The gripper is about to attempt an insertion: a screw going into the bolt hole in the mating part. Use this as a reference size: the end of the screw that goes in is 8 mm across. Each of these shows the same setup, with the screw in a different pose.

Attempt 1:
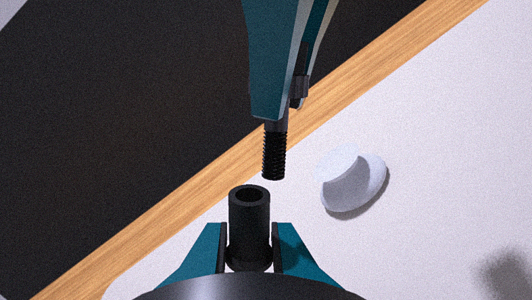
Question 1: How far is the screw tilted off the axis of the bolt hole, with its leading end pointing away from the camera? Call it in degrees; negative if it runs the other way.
-7.4
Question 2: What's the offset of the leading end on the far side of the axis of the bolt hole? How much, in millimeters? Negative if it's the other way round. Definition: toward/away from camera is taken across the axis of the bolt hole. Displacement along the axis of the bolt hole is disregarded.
+5.4
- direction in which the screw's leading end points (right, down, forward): [-0.05, 0.99, 0.16]

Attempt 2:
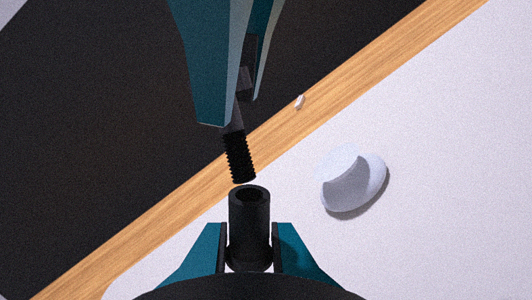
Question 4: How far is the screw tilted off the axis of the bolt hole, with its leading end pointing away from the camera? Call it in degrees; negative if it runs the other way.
-12.6
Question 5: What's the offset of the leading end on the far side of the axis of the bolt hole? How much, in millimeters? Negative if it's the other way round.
-1.1
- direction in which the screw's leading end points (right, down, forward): [0.25, 0.97, 0.07]

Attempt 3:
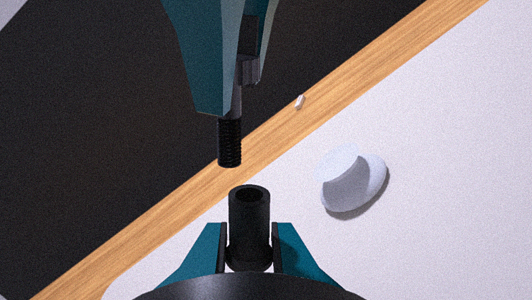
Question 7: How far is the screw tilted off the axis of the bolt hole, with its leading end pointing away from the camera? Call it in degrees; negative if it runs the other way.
0.0
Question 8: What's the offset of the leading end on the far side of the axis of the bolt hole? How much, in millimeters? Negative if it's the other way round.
+3.2
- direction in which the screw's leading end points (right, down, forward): [0.00, 0.96, 0.29]

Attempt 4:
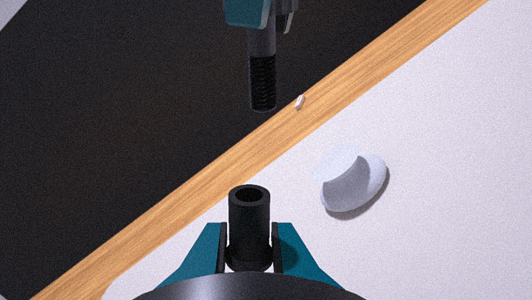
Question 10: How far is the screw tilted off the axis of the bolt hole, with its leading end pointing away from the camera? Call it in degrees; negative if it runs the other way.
+8.9
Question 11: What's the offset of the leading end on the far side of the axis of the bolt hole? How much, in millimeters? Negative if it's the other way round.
-2.4
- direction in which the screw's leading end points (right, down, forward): [0.04, 0.90, 0.43]

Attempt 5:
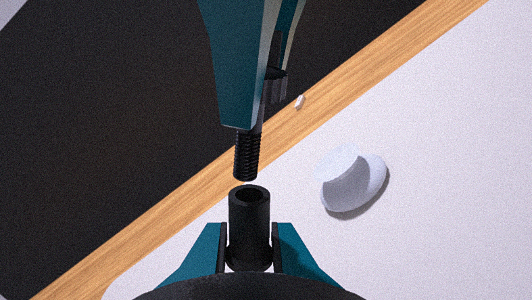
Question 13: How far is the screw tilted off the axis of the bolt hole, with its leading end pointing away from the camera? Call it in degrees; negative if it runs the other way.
+3.7
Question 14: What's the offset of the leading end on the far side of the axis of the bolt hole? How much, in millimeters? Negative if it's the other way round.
+0.4
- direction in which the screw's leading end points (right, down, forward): [-0.08, 0.94, 0.34]
